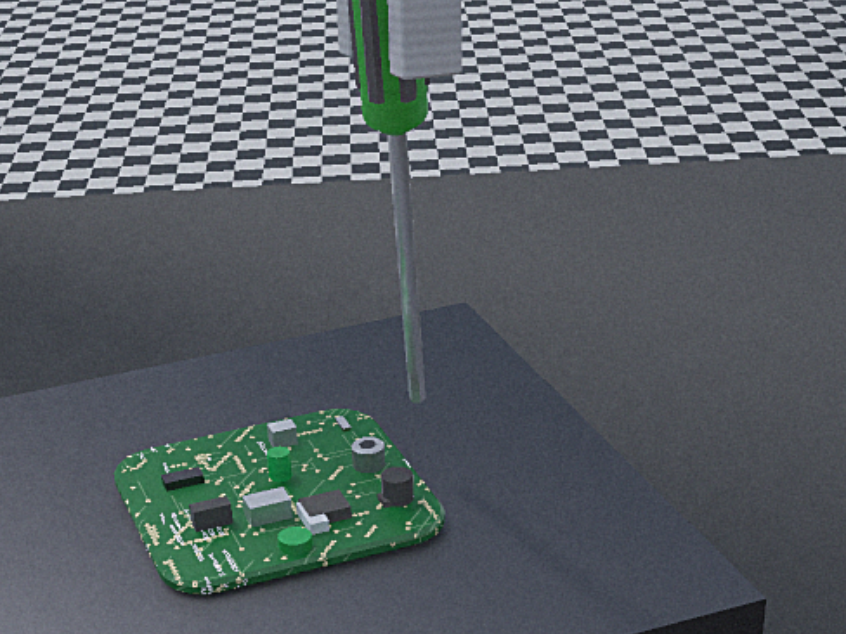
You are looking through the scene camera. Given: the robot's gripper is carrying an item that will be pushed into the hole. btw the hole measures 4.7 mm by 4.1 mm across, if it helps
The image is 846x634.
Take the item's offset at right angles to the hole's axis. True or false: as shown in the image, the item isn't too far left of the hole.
True
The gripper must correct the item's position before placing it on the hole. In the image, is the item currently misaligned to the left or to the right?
To the right
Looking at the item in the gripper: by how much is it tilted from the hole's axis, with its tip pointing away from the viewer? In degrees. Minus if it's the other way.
+18
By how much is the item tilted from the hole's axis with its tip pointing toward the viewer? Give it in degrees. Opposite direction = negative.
-18
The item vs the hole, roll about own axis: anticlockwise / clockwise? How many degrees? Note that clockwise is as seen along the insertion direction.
Can't tell exactly from this view: somewhere between 27 degrees clockwise and 22 degrees anticlockwise. A closer look or another angle would help.
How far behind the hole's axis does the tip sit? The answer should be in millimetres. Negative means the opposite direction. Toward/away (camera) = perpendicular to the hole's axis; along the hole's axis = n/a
+0.8
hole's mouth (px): (367, 444)
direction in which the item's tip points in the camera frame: [0.08, 0.60, 0.80]
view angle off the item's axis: 44 degrees
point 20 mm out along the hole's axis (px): (363, 370)
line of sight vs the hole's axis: 61 degrees
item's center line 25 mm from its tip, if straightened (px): (413, 301)
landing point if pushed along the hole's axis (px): (419, 440)
